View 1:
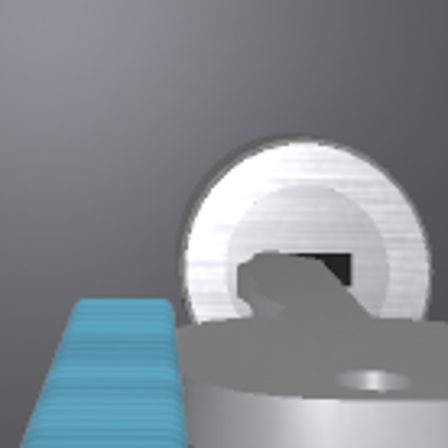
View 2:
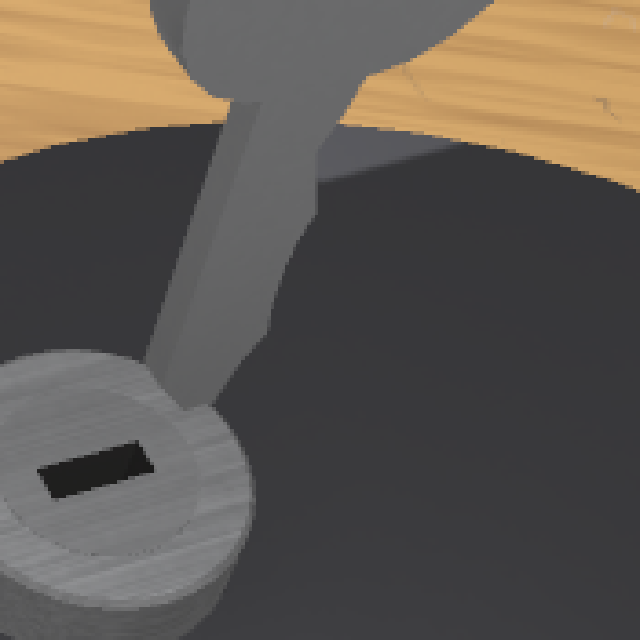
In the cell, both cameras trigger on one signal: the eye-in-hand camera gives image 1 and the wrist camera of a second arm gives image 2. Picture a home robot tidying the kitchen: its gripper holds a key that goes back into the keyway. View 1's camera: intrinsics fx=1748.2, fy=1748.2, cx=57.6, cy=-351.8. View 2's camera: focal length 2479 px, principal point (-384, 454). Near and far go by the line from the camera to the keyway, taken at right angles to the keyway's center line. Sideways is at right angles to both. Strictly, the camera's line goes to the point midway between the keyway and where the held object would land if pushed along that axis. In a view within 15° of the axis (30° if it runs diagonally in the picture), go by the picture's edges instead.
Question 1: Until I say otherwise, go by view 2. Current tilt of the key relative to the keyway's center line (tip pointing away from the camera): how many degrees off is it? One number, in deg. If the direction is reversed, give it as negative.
-1
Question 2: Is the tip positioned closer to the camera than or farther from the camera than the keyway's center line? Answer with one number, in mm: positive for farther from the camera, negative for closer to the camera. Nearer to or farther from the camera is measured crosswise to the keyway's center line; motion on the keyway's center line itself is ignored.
1.8
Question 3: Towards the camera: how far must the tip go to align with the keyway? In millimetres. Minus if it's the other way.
1.8
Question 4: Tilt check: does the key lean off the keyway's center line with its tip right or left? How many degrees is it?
Right, 1°
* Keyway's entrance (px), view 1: (307, 269)
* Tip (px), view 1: (269, 267)
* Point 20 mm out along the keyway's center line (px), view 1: (351, 316)
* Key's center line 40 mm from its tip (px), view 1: (368, 406)
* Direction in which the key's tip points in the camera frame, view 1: [0.00, 0.18, 0.98]
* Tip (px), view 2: (190, 393)
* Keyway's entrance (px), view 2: (95, 470)
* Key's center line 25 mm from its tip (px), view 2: (306, 78)
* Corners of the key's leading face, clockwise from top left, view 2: (166, 384), (196, 376), (214, 402), (184, 411)
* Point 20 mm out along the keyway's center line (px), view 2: (173, 251)
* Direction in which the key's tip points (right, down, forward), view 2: [-0.05, 0.61, 0.79]
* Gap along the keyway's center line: 7.4 mm
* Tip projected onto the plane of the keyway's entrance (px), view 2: (160, 469)
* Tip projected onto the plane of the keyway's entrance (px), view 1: (257, 252)
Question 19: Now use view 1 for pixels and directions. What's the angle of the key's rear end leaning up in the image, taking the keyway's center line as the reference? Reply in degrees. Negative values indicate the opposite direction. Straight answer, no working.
-1
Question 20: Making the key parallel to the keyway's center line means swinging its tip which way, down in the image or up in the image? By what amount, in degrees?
Down, 1°
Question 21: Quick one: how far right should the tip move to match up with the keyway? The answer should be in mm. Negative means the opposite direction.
3.8
